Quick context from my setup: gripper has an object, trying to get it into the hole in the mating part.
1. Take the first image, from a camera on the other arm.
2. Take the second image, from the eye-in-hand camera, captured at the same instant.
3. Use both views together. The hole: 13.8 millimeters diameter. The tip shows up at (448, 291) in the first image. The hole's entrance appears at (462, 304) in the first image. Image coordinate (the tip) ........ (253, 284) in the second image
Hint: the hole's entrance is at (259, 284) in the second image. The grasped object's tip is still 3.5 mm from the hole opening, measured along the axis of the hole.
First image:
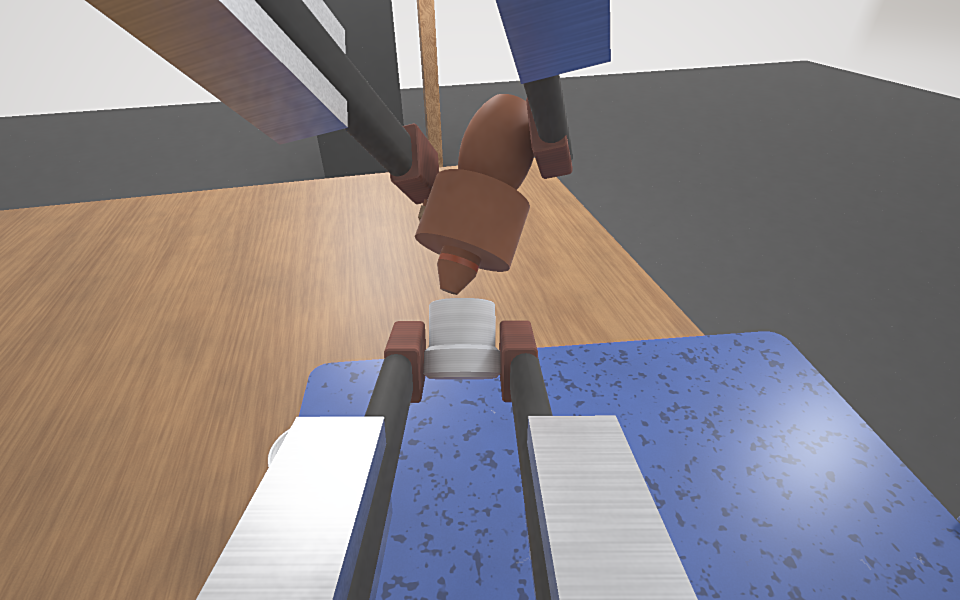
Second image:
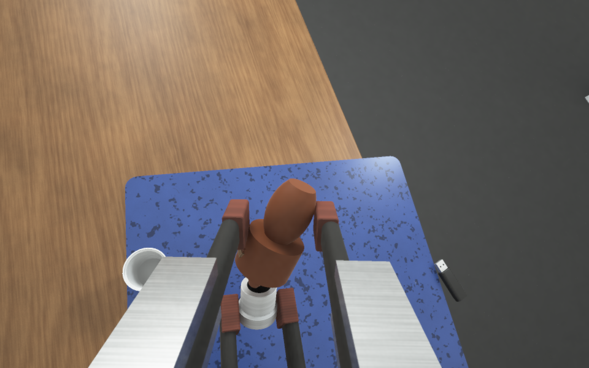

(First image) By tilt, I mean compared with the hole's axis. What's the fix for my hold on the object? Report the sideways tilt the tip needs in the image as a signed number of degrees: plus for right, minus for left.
19°
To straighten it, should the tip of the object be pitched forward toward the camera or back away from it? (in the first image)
The tip should be pitched forward toward the camera.
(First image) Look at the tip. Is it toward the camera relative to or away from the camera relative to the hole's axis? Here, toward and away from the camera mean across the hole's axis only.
Toward
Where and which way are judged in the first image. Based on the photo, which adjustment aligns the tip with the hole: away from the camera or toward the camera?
Away
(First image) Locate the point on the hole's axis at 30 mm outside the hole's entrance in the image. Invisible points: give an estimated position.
(462, 217)
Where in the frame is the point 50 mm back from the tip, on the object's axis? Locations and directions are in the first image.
(497, 152)
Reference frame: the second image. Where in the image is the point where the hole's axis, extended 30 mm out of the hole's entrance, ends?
(262, 241)
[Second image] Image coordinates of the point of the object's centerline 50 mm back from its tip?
(288, 212)
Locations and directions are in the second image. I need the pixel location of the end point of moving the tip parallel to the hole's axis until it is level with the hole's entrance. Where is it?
(253, 288)
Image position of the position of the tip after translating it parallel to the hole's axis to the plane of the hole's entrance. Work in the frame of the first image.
(448, 302)
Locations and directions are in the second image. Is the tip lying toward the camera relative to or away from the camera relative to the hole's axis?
Toward
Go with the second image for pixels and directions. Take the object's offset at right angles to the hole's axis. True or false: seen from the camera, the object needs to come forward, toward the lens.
False
